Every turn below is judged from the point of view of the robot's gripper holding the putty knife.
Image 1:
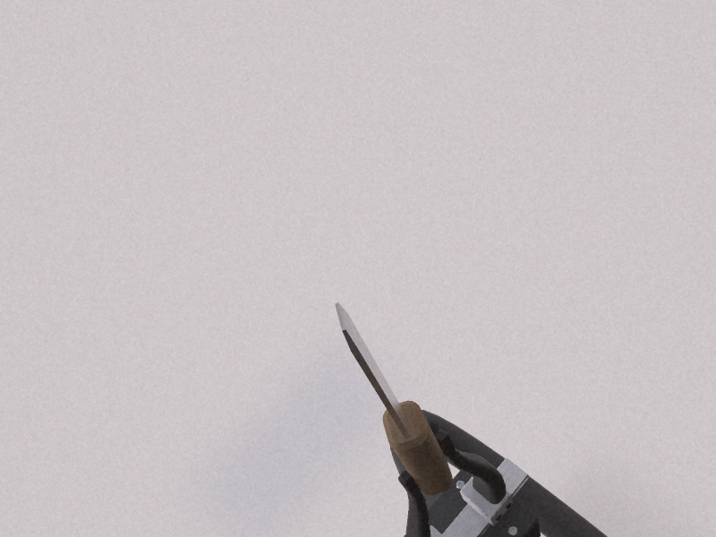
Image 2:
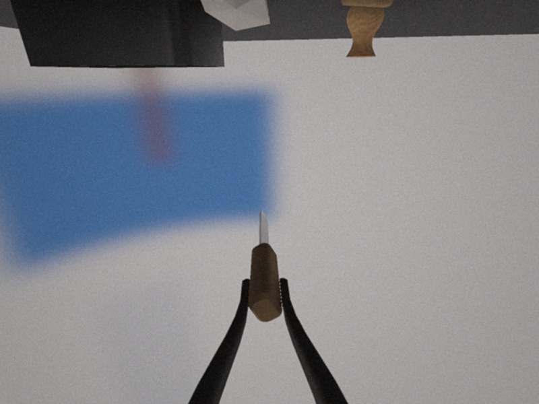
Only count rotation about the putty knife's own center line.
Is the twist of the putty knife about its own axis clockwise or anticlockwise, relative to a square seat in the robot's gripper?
Anticlockwise

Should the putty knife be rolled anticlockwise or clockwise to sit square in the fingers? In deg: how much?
30 deg clockwise

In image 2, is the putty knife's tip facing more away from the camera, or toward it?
Away
